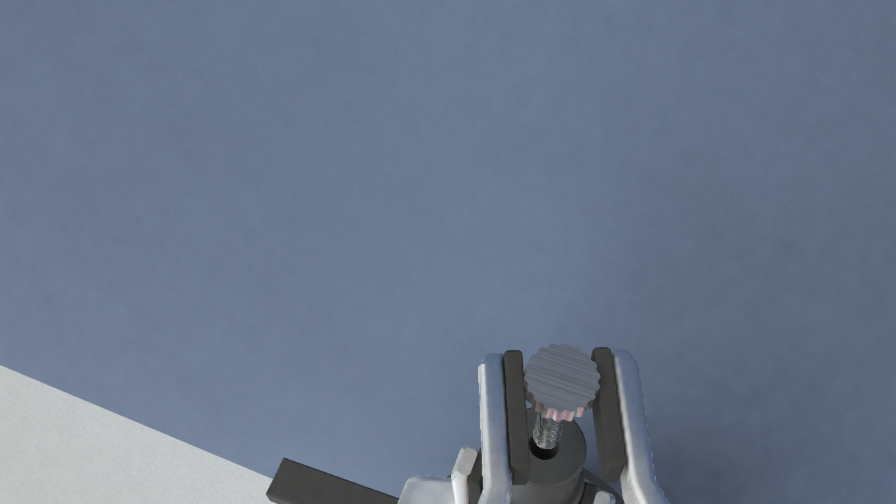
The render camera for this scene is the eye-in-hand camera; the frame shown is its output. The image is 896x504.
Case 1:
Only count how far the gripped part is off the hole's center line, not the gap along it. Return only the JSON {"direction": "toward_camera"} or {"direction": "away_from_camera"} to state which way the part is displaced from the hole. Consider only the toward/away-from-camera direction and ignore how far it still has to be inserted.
{"direction": "toward_camera"}
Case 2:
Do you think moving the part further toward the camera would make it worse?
Yes
